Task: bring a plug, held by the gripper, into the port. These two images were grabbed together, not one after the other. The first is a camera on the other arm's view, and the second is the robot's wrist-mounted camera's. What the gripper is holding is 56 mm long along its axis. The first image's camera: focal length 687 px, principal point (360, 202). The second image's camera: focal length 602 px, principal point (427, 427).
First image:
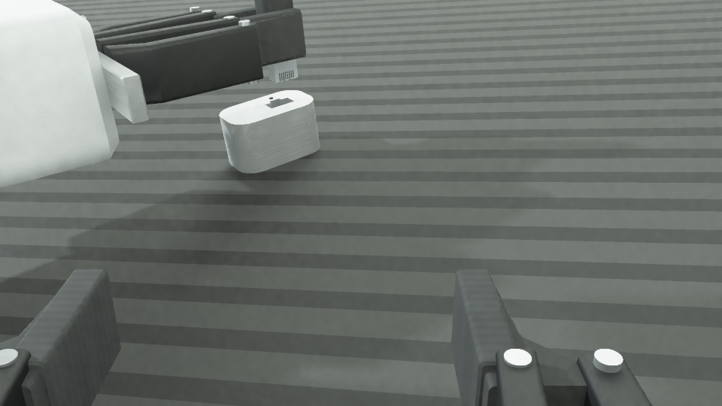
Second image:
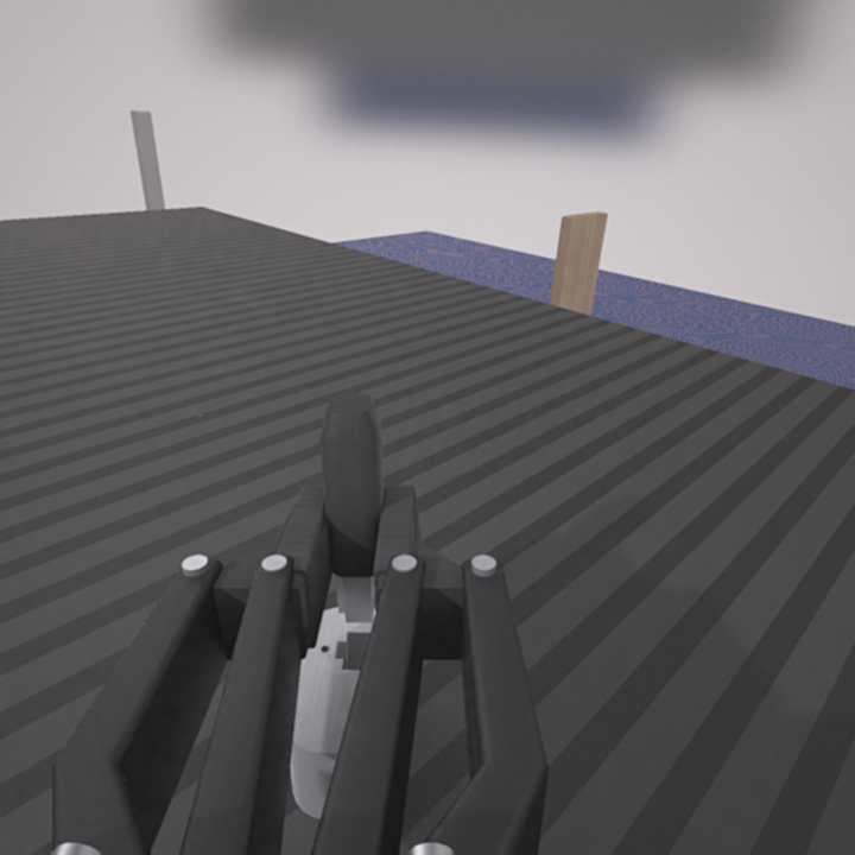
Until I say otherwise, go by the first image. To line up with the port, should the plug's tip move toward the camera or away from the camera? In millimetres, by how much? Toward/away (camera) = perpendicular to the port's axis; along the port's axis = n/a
toward, 1.3 mm

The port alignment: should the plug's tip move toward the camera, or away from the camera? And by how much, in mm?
toward, 1.3 mm

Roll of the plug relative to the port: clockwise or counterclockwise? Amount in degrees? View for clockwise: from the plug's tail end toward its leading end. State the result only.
0 degrees

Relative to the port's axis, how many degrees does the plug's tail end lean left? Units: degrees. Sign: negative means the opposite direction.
-2

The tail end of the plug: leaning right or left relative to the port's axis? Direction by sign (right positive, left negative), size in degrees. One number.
+2

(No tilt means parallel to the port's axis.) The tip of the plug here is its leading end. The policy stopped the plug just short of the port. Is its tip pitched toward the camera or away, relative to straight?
Its tip is pitched toward the camera.

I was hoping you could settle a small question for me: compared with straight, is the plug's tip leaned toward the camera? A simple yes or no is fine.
Yes
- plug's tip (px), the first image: (283, 78)
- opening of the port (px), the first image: (279, 103)
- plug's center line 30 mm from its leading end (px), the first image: (275, 13)
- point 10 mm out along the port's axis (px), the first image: (276, 82)
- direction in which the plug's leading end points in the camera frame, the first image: [0.08, 0.90, 0.43]
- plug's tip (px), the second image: (361, 607)
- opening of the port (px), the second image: (358, 650)
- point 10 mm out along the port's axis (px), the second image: (358, 621)
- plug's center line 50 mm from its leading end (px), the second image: (351, 427)
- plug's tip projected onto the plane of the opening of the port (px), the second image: (361, 638)
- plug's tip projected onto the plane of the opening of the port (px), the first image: (287, 100)
